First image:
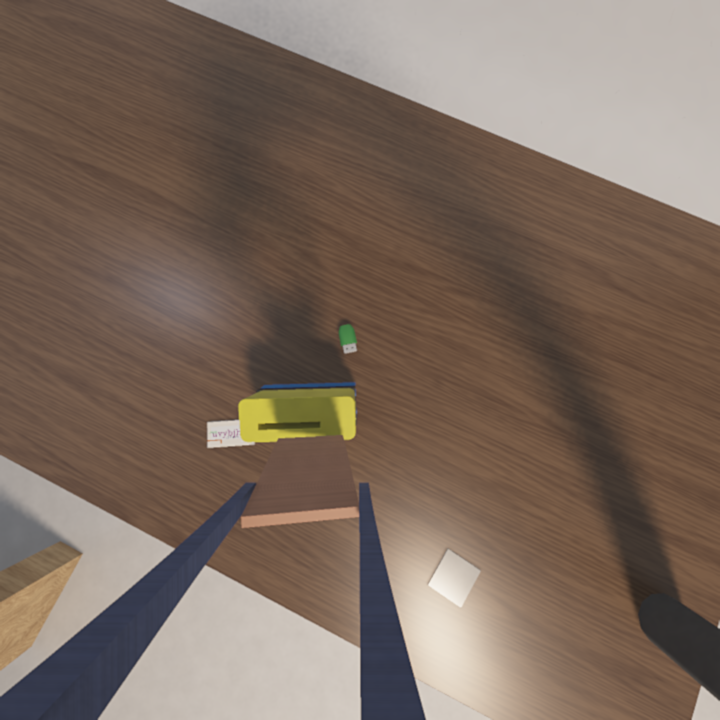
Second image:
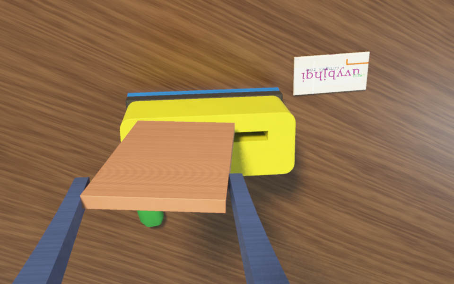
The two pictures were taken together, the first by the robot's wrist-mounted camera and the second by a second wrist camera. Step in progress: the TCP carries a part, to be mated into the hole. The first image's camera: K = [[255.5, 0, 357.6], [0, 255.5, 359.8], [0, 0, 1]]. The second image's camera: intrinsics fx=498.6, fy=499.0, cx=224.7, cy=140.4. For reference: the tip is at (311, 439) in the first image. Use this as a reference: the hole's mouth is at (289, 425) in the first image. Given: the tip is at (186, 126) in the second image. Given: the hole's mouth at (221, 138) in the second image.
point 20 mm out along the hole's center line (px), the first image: (282, 433)
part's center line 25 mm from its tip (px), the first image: (309, 451)
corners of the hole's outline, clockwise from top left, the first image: (257, 423), (320, 421), (320, 428), (258, 430)
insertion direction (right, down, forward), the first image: [0.00, -0.06, 1.00]
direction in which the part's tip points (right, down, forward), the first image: [-0.14, -0.06, 0.99]
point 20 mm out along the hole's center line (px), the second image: (224, 149)
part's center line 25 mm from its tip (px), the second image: (180, 140)
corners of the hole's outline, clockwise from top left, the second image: (174, 135), (268, 131), (268, 140), (174, 144)
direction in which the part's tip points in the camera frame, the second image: [0.05, -0.32, 0.95]
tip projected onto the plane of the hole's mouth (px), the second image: (186, 122)
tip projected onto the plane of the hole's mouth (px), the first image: (312, 436)
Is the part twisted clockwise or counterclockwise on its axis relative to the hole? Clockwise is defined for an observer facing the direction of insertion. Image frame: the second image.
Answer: clockwise
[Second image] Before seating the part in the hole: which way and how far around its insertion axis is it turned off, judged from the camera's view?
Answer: clockwise 1.6°
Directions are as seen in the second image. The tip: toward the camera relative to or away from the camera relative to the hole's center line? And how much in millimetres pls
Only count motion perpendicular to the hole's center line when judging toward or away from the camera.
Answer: 12.4 mm toward
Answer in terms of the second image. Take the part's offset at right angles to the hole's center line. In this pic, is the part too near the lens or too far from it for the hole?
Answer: Too near
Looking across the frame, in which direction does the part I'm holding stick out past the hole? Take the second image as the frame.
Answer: To the left.
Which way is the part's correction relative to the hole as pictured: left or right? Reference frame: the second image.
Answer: Right
